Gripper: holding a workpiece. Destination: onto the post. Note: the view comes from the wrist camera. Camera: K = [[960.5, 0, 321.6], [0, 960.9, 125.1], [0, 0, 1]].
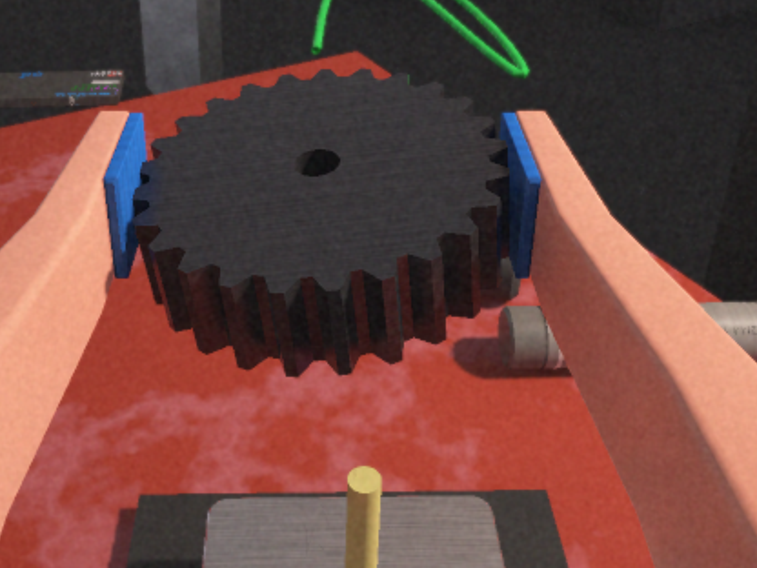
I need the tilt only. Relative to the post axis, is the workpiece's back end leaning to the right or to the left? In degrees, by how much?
left, 7°
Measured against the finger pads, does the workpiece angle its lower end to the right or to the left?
right
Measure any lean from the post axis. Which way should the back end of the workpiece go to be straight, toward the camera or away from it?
Away from the camera, by 5°.
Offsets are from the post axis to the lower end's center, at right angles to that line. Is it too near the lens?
No
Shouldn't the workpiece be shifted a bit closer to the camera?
Yes
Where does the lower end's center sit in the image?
(327, 240)
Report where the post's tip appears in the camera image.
(364, 479)
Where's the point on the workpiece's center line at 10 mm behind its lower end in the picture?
(319, 181)
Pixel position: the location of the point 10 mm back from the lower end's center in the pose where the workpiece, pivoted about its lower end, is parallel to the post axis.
(328, 177)
